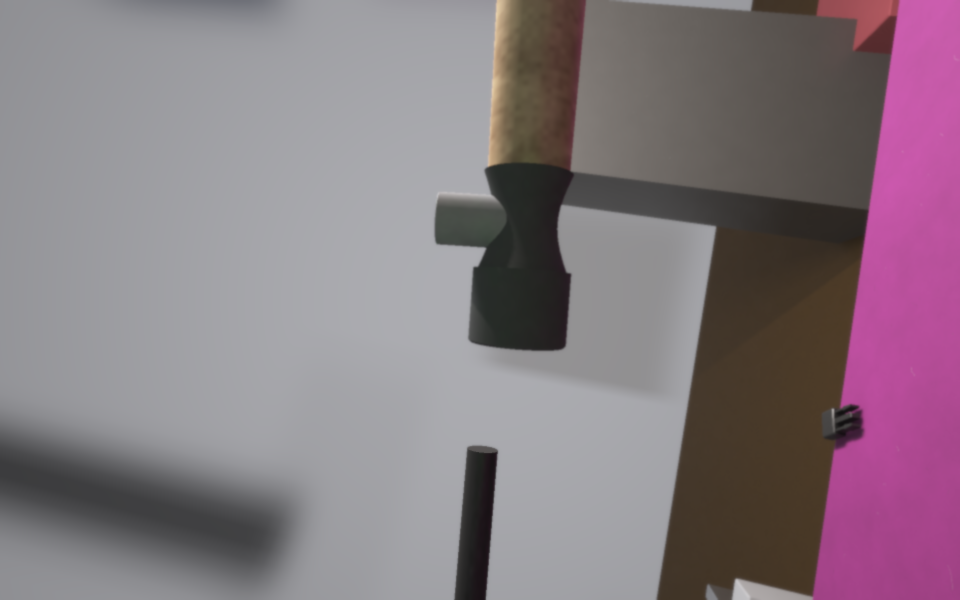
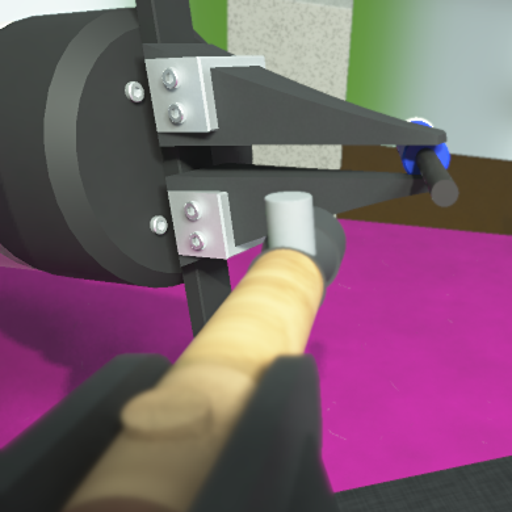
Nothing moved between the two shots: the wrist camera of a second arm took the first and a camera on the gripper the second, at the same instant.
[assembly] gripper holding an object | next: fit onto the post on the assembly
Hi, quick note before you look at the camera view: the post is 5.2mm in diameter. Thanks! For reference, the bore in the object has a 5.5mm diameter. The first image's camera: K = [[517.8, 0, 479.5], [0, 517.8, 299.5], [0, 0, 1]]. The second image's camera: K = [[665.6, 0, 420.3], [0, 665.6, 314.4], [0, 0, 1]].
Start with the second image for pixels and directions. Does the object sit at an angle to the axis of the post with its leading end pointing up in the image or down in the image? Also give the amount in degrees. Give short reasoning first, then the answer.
Leading end at (309, 241)
50 mm back along its center line: (228, 392)
If it were straight, that would be at (277, 397)
The difference has a component of 5.6 px up in the image
At about 9.28 px/mm, that's 5.6 / 9.28 = 0.6 mm
Its tail end leans asin(0.6 / 50) = 1° that way, so its leading end points down in the image
So: down, 1 deg
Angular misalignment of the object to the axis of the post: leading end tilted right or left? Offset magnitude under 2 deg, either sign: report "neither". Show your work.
Leading end at (309, 241)
50 mm back along its center line: (228, 392)
If it were straight, that would be at (277, 397)
The difference has a component of 49.1 px left
At about 10.79 px/mm, that's 49.1 / 10.79 = 4.6 mm
Its tail end leans asin(4.6 / 50) = 5° that way, so its leading end points right
So: right
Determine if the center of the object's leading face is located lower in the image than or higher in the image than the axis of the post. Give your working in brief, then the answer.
Leading end at (309, 241), post at (444, 193)
Gap along the axis ≈ 18.2 mm
Pushed straight on, it lands at (315, 212)
Its miss has a component of 16.2 px down in the image
Scale that way ≈ 5.21 px/mm
Offset = 16.2 / 5.21 = 3.1 mm
So: lower
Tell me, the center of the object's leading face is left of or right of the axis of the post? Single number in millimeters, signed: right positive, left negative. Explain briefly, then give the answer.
Leading end at (309, 241), post at (444, 193)
Gap along the axis ≈ 18.2 mm
Pushed straight on, it lands at (315, 212)
Its miss has a component of 129.6 px left
Scale that way ≈ 5.3 px/mm
Offset = 129.6 / 5.3 = 24.5 mm
So: -24.5
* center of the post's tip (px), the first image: (482, 449)
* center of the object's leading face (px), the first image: (516, 344)
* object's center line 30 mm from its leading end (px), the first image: (534, 97)
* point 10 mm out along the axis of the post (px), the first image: (487, 388)
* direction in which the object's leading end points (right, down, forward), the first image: [-0.07, 1.00, 0.03]
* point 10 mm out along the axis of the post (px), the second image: (452, 206)
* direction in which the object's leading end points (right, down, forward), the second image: [0.00, -0.39, 0.92]
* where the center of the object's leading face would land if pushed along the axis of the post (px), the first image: (504, 496)
